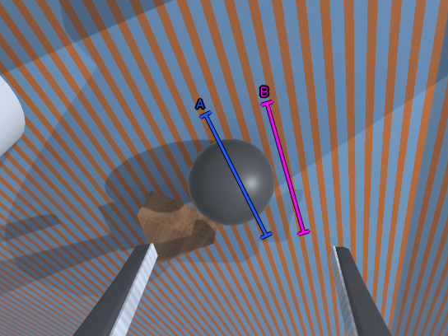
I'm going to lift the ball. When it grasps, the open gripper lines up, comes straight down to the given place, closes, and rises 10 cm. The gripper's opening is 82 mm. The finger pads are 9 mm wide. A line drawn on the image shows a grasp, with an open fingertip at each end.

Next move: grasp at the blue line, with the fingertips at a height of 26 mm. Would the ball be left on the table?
No
